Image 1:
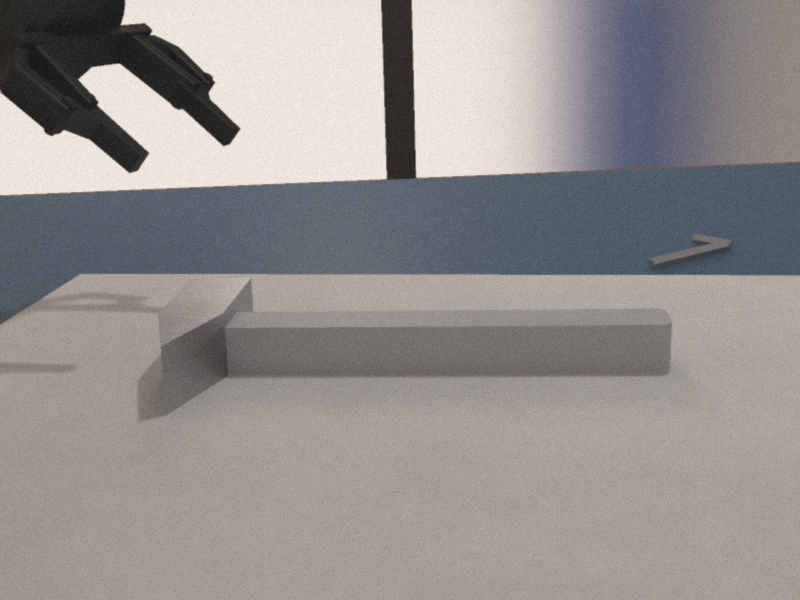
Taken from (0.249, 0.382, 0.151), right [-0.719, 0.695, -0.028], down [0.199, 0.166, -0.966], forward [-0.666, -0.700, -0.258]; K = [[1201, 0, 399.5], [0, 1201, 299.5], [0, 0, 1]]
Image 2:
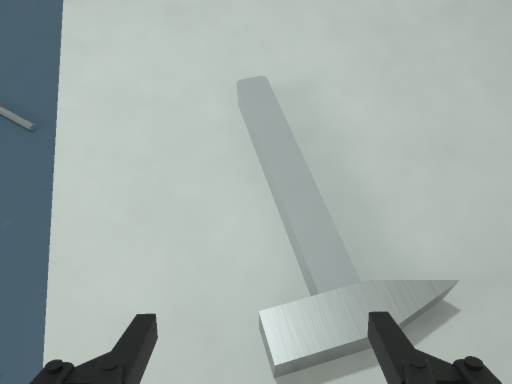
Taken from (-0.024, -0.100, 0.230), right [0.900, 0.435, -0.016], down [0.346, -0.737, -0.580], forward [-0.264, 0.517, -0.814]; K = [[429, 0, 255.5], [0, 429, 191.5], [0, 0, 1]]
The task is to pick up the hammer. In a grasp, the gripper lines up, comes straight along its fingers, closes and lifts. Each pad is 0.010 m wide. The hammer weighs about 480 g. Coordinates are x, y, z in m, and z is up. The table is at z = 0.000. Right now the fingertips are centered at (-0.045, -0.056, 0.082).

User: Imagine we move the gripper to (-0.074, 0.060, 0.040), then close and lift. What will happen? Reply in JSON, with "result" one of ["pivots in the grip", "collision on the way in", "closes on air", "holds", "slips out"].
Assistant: {"result": "closes on air"}

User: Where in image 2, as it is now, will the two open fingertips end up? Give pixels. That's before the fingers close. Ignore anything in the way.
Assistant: (240, 150) and (365, 148)
